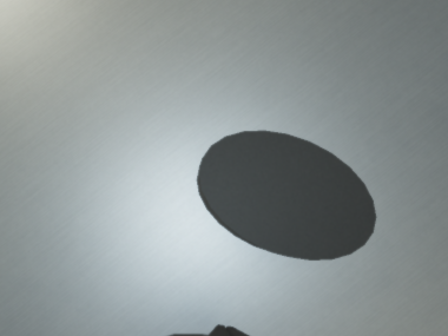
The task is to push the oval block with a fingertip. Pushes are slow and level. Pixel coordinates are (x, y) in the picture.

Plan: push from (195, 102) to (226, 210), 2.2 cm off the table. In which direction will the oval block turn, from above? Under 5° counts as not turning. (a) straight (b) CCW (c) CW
b
